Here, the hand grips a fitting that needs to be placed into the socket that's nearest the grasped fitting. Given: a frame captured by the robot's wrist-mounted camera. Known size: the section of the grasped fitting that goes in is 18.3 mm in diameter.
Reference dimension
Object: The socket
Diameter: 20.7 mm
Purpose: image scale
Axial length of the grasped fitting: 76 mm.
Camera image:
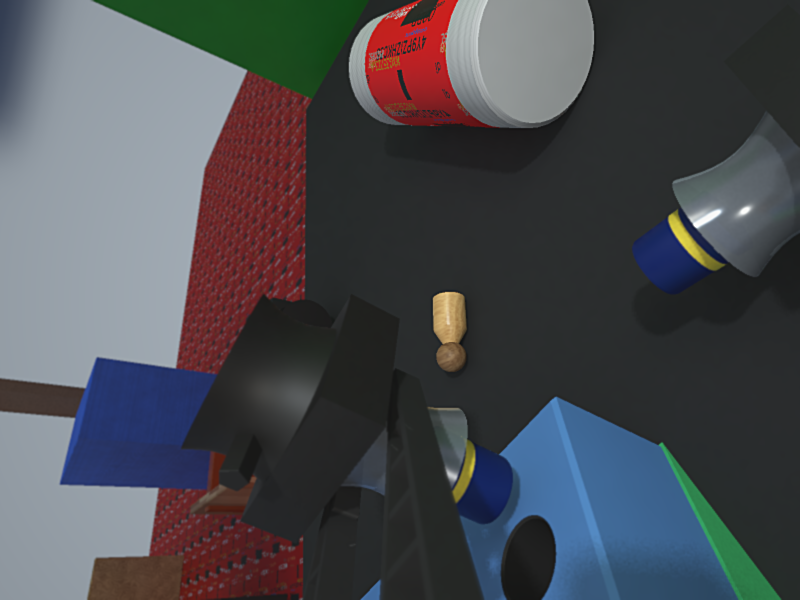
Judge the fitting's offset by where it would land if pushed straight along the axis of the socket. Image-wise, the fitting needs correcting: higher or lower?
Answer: Lower
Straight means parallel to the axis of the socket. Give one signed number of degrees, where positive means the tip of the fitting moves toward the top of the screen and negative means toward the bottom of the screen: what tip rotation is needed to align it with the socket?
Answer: 2
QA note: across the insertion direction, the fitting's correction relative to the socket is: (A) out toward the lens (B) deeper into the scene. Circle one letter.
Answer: A
